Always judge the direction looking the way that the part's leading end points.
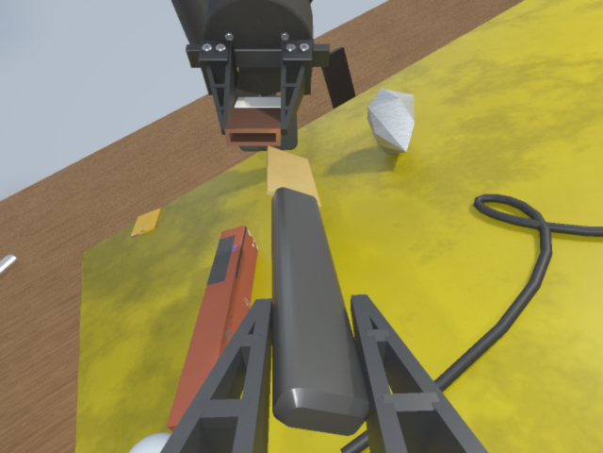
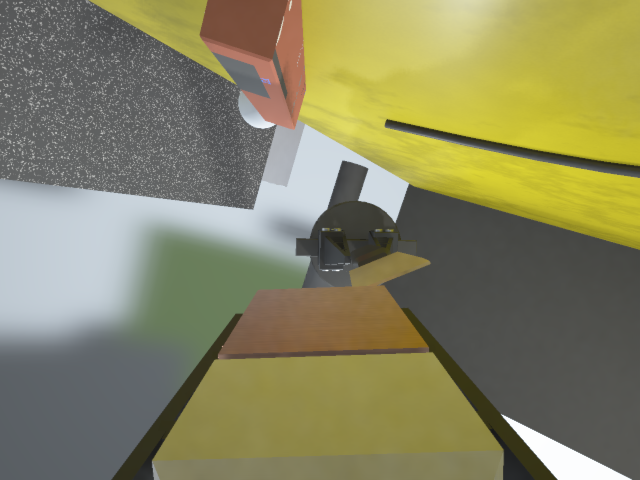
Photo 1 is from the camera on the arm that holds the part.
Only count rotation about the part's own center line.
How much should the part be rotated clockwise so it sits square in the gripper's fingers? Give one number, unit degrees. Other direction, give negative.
-23
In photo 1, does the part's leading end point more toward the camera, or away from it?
Away
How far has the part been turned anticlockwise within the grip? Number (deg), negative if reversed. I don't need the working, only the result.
-23
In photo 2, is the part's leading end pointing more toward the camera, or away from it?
Toward
